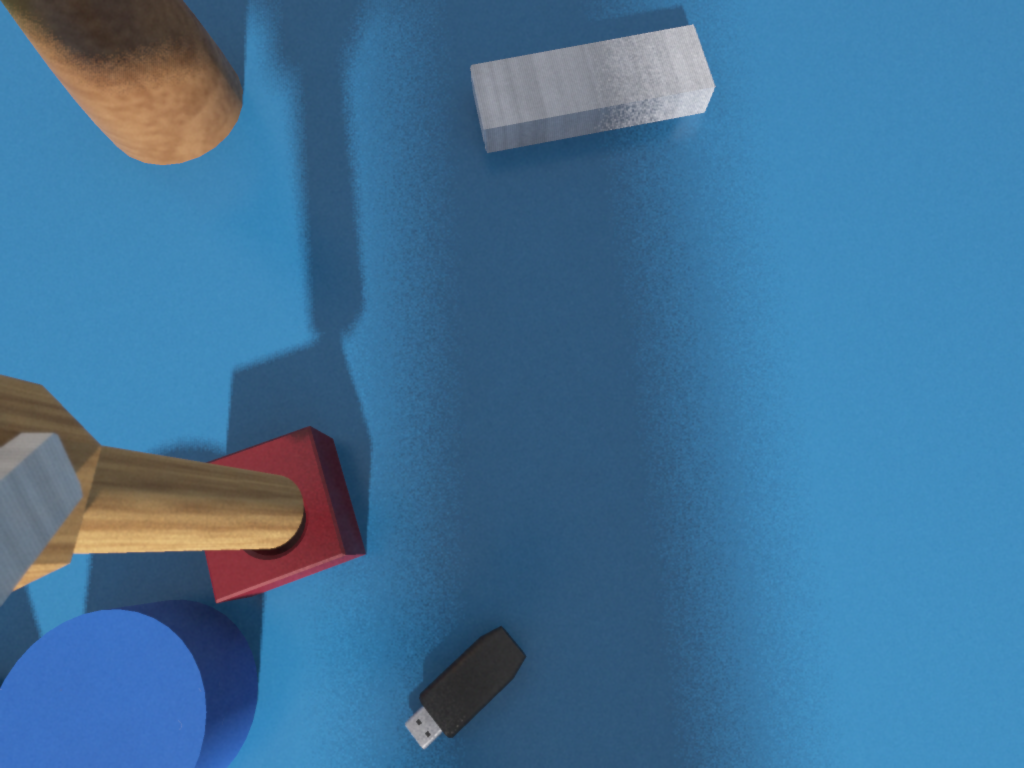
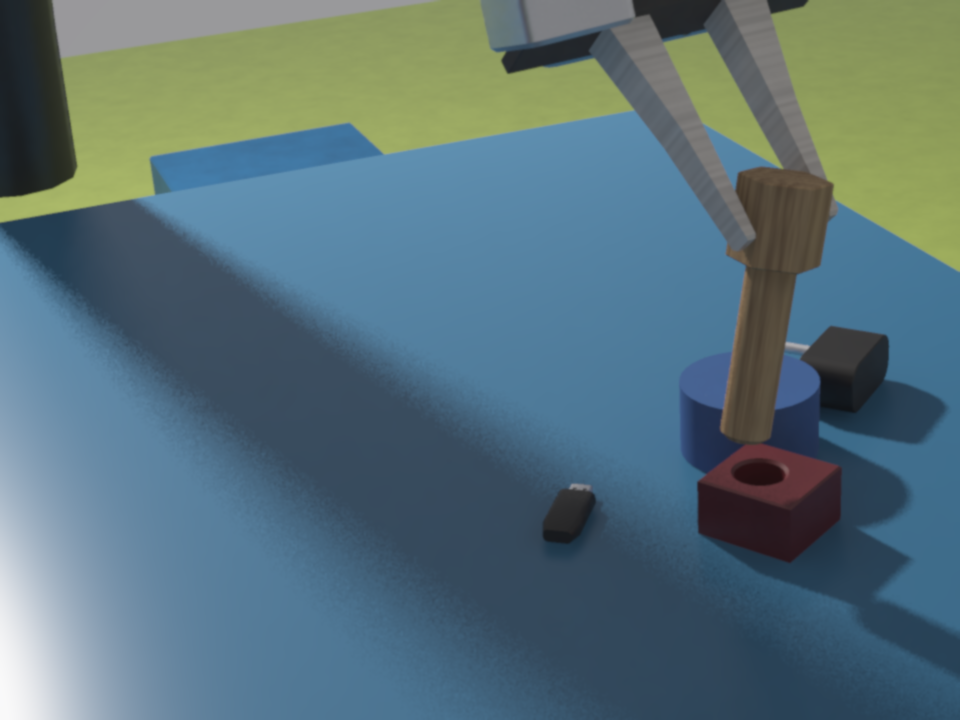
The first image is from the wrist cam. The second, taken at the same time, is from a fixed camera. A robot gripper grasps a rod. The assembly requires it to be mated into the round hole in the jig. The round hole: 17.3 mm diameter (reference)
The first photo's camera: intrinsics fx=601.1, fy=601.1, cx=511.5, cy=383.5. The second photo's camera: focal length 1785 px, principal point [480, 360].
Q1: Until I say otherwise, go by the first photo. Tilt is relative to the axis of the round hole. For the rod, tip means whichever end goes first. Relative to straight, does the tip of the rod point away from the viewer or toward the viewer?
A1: toward

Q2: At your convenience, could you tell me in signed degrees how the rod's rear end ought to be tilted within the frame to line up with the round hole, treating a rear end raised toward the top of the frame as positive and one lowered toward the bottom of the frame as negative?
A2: +2°

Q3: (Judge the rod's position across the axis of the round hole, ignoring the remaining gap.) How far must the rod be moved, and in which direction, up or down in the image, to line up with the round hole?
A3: 2.3 mm down

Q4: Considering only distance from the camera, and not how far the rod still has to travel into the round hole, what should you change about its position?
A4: Move it farther from the camera
